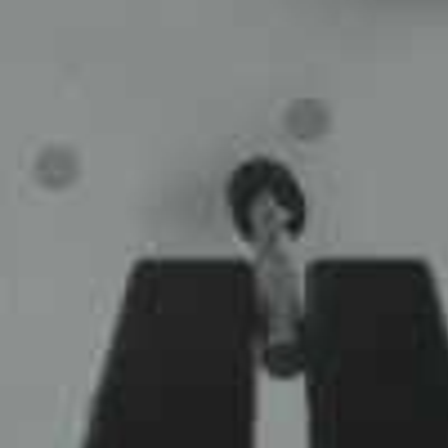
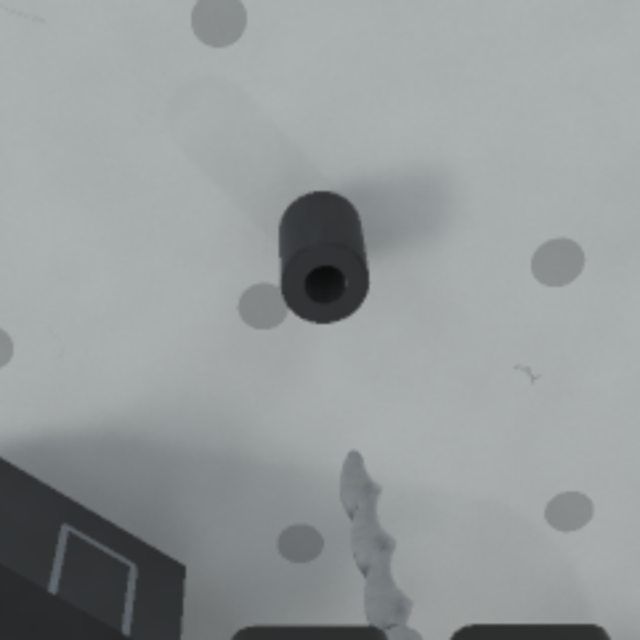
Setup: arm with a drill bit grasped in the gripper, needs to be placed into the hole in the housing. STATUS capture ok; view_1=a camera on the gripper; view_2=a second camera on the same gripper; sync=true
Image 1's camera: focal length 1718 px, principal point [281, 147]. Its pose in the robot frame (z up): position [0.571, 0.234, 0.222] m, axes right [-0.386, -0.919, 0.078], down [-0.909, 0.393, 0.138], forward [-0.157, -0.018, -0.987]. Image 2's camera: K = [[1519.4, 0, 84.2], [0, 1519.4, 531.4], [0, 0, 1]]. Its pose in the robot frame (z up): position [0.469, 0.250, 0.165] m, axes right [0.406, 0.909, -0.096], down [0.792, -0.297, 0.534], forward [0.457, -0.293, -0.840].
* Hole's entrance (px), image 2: [325, 284]
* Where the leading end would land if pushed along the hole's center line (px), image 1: [253, 167]
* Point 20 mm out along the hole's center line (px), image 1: [283, 244]

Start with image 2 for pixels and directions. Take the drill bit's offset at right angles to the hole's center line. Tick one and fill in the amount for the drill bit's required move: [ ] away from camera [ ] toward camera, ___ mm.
Toward camera, 5.9 mm
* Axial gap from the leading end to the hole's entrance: 28.3 mm
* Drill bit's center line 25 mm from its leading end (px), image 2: [391, 617]
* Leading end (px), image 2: [355, 467]
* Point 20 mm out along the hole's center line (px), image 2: [333, 370]
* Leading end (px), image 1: [270, 207]
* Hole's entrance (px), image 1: [270, 212]
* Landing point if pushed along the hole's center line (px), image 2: [341, 334]
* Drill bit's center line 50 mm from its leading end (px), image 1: [283, 350]

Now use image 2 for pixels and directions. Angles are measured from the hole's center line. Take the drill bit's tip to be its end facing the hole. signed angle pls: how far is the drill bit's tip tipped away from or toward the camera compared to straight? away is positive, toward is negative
+2.3°

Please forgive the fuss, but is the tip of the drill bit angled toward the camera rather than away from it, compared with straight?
No
